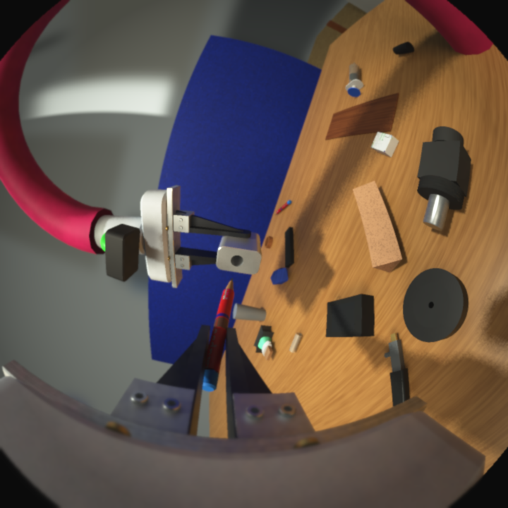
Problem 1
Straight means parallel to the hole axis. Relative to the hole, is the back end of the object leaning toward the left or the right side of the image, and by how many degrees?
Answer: Toward the left side, 3.5 degrees

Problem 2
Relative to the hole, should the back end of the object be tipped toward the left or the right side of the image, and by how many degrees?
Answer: Toward the right side, 3.5 degrees

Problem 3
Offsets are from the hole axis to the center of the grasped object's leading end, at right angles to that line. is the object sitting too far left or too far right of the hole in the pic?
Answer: too far left

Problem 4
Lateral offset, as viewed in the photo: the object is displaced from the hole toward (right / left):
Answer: Left
